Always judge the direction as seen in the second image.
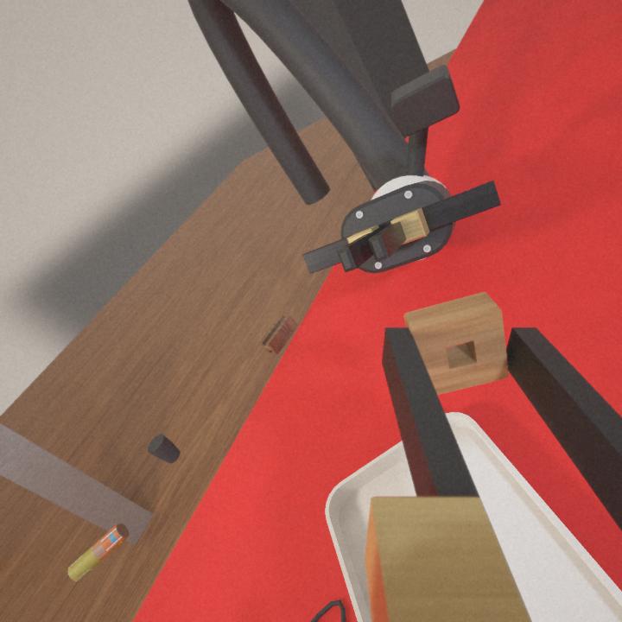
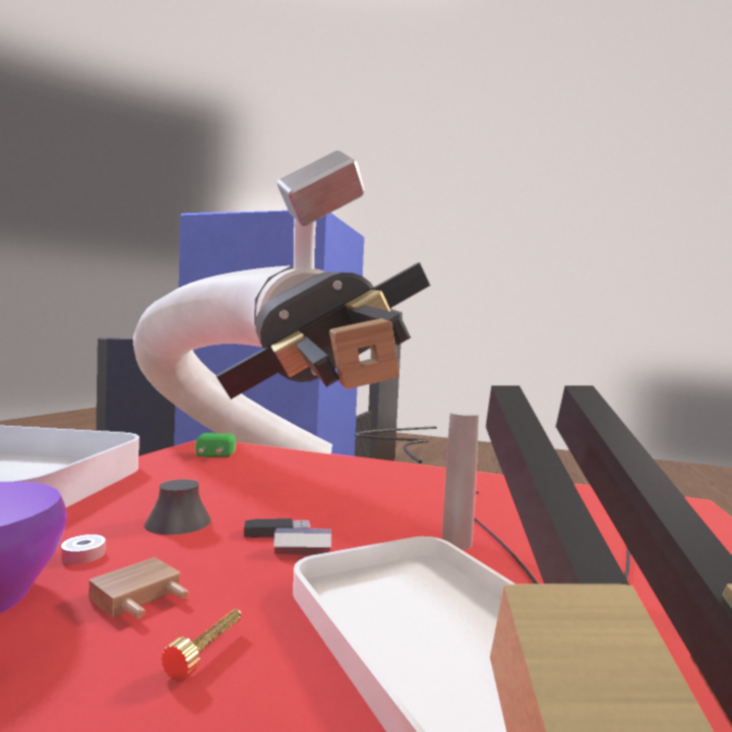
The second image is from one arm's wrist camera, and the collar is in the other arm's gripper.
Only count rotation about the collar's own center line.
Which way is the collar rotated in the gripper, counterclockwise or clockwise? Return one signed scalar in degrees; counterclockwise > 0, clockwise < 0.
-18
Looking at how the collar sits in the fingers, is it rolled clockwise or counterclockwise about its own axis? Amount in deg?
clockwise, 18 degrees
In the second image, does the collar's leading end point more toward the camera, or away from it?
toward
